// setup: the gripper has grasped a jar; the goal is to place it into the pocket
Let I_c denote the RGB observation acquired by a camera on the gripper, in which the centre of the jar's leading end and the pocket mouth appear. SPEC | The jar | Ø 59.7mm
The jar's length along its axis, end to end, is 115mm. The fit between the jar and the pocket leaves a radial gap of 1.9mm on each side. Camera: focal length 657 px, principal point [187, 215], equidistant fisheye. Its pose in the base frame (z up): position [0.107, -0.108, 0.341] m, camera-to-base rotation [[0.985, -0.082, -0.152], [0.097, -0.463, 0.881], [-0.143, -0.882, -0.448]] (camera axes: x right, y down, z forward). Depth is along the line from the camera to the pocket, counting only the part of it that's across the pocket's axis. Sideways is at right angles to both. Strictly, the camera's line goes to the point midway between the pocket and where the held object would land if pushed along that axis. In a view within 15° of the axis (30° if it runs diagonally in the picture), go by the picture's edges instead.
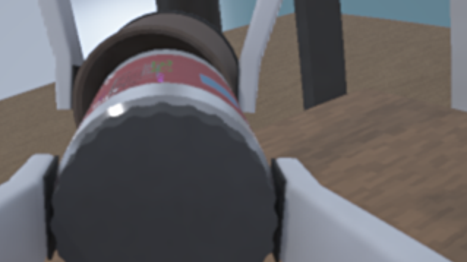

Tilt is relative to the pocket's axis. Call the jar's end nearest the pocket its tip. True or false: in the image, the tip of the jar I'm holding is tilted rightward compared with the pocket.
False
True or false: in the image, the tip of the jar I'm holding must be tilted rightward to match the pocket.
True
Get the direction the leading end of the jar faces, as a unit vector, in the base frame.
[-0.14, 0.99, -0.10]
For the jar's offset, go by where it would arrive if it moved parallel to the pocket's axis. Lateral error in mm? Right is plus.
8.0 mm
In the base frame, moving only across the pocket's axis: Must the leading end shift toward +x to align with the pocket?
No
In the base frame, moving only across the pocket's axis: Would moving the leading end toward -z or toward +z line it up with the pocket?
+z
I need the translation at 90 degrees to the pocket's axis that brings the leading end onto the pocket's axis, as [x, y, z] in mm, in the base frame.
[-6.8, 0.4, 4.3]
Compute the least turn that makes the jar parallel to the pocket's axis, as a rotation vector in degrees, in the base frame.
[1, -1, -8]
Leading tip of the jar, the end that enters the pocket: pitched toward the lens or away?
Away
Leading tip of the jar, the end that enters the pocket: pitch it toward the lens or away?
Toward the lens
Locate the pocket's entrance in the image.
[151, 106]
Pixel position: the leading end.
[165, 121]
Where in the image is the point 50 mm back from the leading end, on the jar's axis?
[165, 153]
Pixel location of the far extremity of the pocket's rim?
[116, 165]
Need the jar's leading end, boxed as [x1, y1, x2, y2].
[99, 54, 232, 184]
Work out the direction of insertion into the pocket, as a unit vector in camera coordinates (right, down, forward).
[0.11, -0.39, 0.92]
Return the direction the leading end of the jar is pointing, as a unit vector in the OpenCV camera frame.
[-0.03, -0.36, 0.93]
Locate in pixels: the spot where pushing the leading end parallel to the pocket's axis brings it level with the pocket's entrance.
[169, 114]
